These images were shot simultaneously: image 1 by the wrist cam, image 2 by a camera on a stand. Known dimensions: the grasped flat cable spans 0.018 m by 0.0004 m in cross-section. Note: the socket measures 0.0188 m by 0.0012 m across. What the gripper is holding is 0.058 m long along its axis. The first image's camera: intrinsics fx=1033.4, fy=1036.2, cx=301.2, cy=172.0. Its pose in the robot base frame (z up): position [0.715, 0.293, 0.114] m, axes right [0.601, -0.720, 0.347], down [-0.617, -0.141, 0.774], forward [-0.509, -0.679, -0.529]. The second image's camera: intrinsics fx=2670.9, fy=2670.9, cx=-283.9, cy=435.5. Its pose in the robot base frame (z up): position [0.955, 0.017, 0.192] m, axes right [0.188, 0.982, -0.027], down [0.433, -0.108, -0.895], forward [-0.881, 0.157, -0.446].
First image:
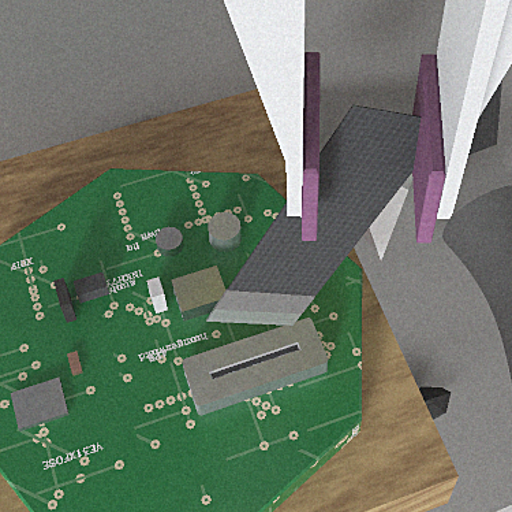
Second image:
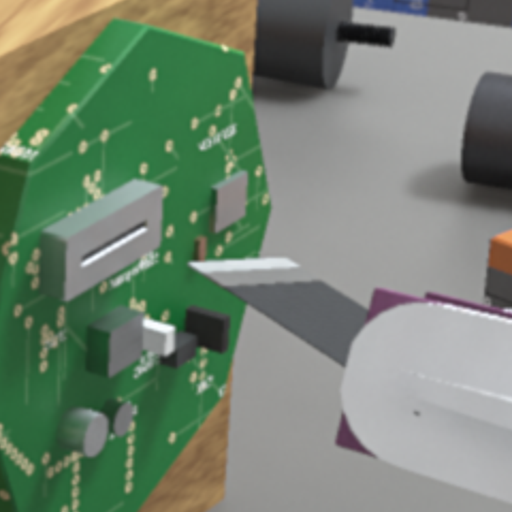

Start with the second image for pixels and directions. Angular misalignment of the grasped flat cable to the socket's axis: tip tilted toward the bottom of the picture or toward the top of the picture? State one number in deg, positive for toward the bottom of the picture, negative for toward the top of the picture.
-12

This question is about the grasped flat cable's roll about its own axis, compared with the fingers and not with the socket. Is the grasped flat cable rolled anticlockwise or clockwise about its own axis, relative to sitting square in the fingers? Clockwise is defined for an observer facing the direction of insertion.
Anticlockwise

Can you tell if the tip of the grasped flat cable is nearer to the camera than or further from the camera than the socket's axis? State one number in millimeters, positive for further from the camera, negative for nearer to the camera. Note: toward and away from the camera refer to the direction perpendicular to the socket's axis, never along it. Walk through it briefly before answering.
The second image: tip at [236, 261], socket at [114, 242]
The first image: tip at [250, 322], socket at [255, 360]
Let g be the gap along the axis, d the offset away from the second image's camera, and s the offset downward in the second image
s ≈ -2.0 mm
In the second image it looks 18.9 mm out along the axis: 0.88 g + 0.48 d = 18.9
In the first image it looks -0.4 mm across the axis (right is positive): -0.98 d + 0.18 s = -0.4
Solving: g = 21.5 mm, d = 0.0 mm
Answer: 0.0

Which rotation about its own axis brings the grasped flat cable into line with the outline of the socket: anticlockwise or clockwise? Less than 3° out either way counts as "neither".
Anticlockwise

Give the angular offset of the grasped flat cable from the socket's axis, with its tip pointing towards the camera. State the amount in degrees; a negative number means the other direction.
-25

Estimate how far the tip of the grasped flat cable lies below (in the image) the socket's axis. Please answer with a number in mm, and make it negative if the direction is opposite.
-2.0
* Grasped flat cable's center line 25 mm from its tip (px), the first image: [308, 243]
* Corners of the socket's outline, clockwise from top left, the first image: [210, 372], [297, 343], [299, 348], [212, 378]
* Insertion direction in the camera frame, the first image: [-0.01, 0.57, 0.82]
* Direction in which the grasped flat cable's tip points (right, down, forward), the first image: [-0.43, 0.64, 0.64]
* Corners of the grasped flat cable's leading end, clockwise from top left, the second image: [190, 262], [283, 257], [283, 260], [189, 265]
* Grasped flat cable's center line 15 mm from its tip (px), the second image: [292, 296]
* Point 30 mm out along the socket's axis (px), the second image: [282, 286]
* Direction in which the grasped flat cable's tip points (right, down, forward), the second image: [-0.39, -0.41, 0.83]
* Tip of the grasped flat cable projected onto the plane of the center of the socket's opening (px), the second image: [118, 230]
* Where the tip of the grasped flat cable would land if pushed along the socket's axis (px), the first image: [253, 369]
